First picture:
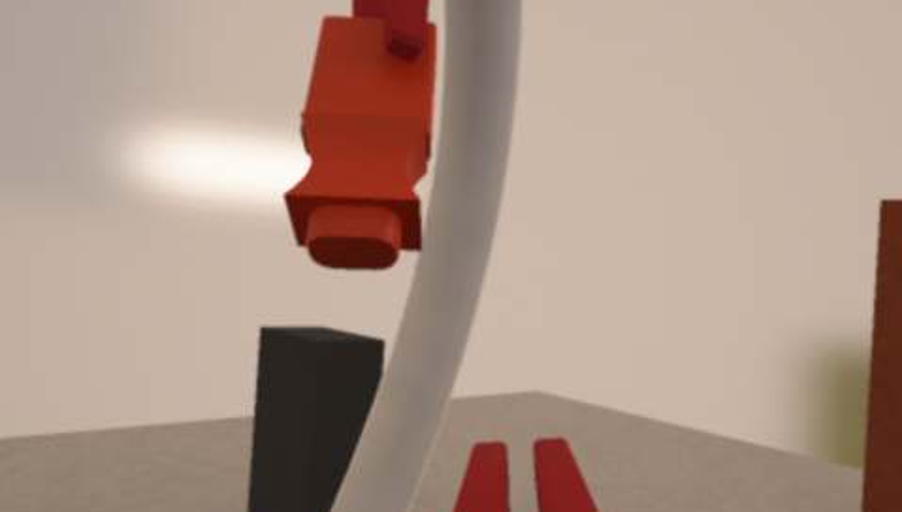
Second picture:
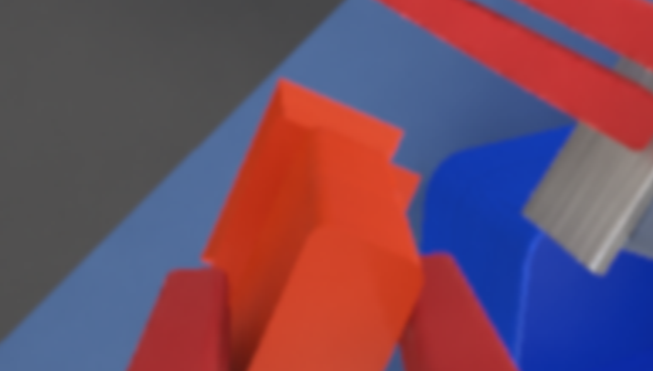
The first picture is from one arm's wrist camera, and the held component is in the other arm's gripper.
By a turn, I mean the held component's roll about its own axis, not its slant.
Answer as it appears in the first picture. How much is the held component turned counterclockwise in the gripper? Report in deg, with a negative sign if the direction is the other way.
27

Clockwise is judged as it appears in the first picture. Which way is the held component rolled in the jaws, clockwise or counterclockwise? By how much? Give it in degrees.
Counterclockwise, 27 degrees

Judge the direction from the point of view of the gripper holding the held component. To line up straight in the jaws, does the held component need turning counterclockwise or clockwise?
Counterclockwise

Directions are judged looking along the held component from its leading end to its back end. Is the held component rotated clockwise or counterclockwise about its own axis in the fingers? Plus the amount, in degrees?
Counterclockwise, 27 degrees
